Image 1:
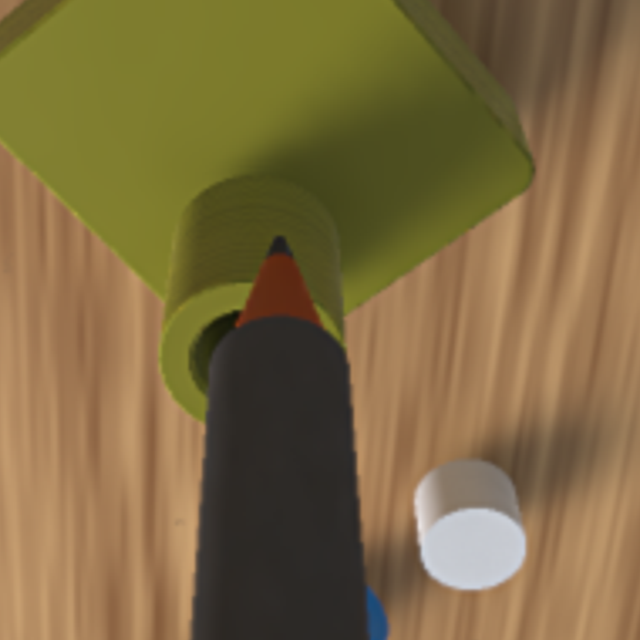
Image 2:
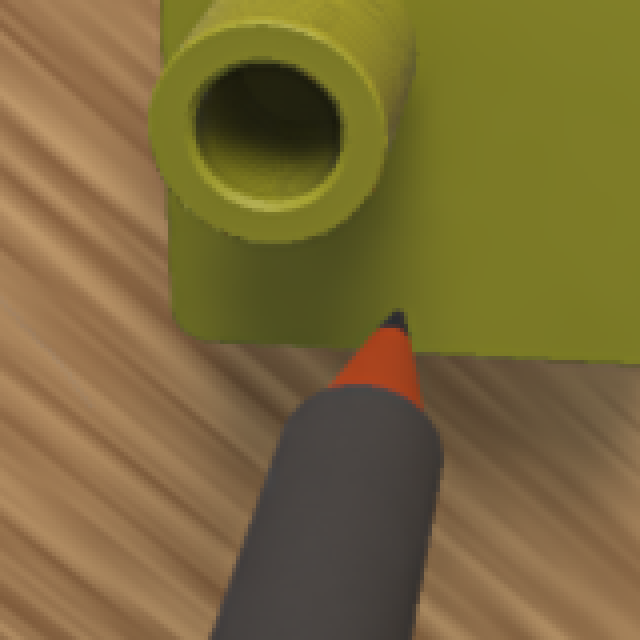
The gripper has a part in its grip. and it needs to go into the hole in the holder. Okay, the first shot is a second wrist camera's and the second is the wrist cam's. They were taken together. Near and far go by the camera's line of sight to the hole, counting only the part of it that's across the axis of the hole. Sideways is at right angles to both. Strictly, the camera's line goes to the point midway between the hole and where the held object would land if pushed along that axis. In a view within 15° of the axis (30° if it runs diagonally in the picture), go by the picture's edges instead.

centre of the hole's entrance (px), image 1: x=252, y=361
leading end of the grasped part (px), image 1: x=279, y=240
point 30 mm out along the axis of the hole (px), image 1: x=248, y=491
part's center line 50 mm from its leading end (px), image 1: x=279, y=471
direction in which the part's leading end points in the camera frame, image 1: [0.00, -0.44, 0.90]
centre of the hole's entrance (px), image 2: x=267, y=136
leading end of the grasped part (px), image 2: x=398, y=315
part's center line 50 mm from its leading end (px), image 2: x=334, y=557
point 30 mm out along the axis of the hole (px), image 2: x=212, y=239
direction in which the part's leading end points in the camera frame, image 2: [0.01, -0.36, 0.93]
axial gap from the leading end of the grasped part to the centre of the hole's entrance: 7.2 mm
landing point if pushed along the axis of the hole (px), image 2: x=404, y=289
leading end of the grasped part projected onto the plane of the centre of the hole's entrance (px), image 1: x=279, y=215
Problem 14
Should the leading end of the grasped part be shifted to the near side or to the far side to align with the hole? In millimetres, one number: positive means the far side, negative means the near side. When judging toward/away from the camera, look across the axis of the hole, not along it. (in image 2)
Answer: -13.1
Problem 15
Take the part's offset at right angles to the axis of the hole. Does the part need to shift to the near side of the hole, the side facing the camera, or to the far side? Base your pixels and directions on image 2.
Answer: near
